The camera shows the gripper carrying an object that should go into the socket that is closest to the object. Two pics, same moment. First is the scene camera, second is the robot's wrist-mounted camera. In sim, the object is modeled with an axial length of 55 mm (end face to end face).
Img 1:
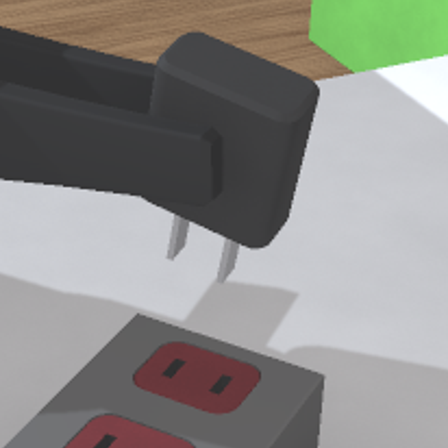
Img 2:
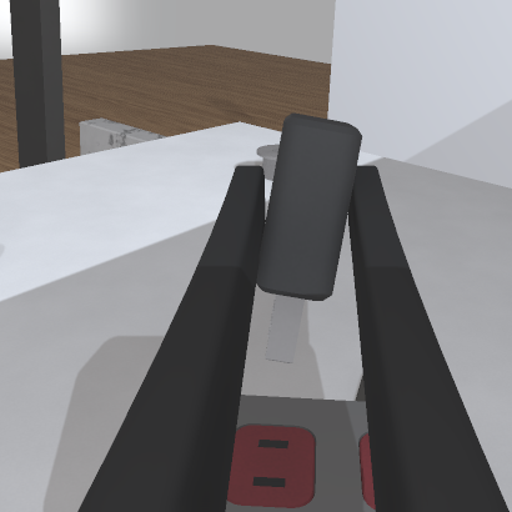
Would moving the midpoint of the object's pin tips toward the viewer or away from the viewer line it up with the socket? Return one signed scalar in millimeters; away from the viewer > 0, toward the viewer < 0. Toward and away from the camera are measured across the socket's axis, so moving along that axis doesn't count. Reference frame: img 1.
0.4
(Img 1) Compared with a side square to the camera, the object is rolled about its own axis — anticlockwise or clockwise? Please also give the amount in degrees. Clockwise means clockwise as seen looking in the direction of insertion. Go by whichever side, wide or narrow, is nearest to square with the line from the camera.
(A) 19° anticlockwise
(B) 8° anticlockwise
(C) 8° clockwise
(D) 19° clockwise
D
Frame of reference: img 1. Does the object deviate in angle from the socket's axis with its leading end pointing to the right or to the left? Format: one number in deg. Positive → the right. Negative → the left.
-7
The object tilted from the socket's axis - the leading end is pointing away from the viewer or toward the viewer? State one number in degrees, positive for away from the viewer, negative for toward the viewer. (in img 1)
11
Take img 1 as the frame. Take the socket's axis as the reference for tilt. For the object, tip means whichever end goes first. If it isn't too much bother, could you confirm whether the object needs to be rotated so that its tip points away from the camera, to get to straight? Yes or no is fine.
No
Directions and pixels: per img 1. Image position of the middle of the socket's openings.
(197, 376)
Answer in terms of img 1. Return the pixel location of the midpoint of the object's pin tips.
(200, 264)
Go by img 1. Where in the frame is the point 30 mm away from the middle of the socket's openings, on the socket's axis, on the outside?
(202, 269)
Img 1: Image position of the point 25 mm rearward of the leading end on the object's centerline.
(217, 181)
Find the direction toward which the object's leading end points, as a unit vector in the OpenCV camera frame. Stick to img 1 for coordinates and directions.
[-0.15, 0.73, 0.66]
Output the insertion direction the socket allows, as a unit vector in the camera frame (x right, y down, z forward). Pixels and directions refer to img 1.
[-0.04, 0.86, 0.51]
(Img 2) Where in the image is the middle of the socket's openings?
(271, 462)
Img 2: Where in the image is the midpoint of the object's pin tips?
(279, 349)
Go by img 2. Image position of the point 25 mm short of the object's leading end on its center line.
(298, 245)
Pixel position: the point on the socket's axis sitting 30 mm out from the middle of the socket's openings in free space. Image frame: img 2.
(277, 355)
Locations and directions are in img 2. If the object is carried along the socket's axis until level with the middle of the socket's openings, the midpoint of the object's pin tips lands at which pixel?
(273, 463)
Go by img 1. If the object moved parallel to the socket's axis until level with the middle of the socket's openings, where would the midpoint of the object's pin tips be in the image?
(195, 377)
